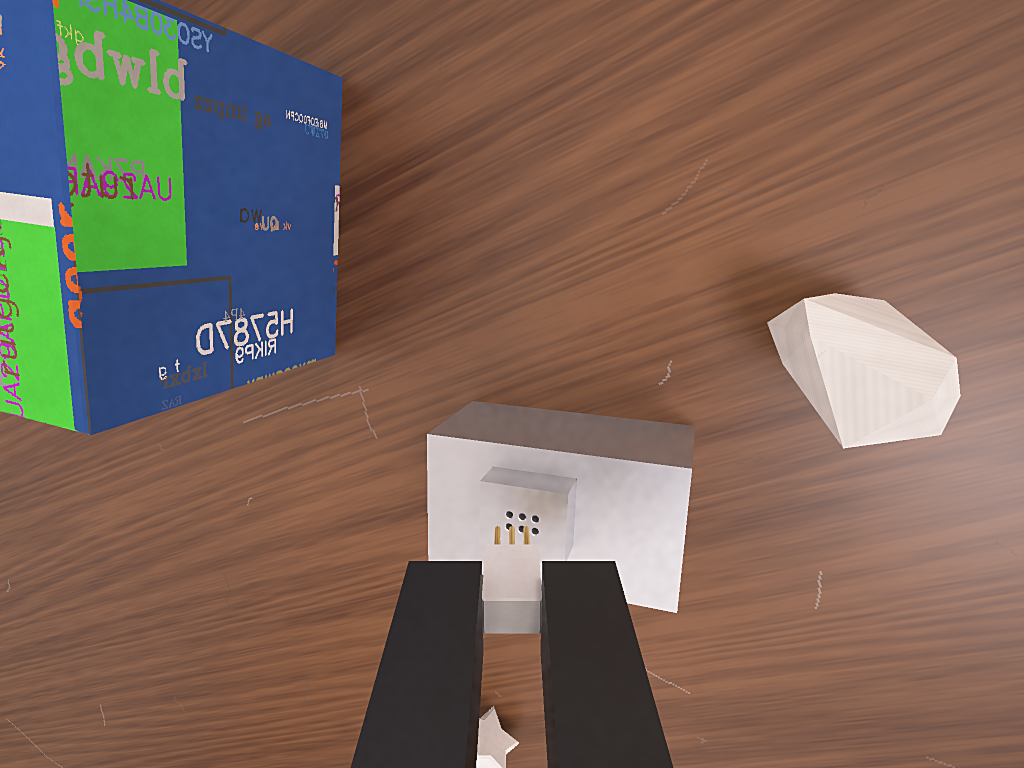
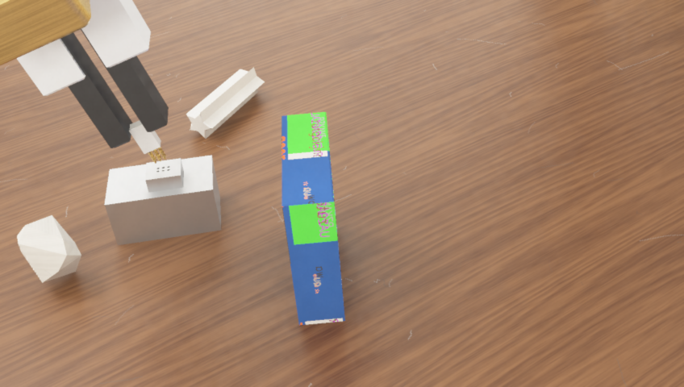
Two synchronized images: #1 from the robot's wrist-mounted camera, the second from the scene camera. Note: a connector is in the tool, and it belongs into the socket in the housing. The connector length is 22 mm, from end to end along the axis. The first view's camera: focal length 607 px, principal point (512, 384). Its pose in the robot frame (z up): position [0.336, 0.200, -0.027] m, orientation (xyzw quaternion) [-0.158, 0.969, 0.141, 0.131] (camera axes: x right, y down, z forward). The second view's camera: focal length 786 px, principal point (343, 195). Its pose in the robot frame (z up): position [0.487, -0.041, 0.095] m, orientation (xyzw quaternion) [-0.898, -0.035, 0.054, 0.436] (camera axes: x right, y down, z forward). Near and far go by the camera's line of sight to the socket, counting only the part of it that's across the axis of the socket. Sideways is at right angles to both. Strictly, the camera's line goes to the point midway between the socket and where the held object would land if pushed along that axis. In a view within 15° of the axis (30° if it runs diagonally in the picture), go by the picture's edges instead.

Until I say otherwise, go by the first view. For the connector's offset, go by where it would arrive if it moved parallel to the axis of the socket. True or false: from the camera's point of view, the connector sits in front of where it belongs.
True
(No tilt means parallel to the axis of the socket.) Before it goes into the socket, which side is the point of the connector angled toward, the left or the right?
It's angled toward the left.
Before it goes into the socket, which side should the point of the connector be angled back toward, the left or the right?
It should be angled back toward the right.
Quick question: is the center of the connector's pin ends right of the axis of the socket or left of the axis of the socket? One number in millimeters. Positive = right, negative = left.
-0.4
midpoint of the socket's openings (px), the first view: (521, 523)
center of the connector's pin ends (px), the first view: (511, 534)
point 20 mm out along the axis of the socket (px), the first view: (485, 579)
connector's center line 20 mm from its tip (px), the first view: (511, 607)
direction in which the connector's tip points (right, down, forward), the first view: [0.00, -0.30, 0.95]
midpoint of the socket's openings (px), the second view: (163, 169)
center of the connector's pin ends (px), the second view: (160, 159)
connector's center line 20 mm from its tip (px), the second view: (139, 127)
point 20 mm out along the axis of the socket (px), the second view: (154, 135)
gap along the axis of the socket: 6.2 mm
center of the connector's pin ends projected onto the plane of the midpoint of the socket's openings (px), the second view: (163, 169)
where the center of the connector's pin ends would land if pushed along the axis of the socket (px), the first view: (521, 519)
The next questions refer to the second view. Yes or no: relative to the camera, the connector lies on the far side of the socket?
No
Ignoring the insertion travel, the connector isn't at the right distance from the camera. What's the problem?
It's too close to the camera.
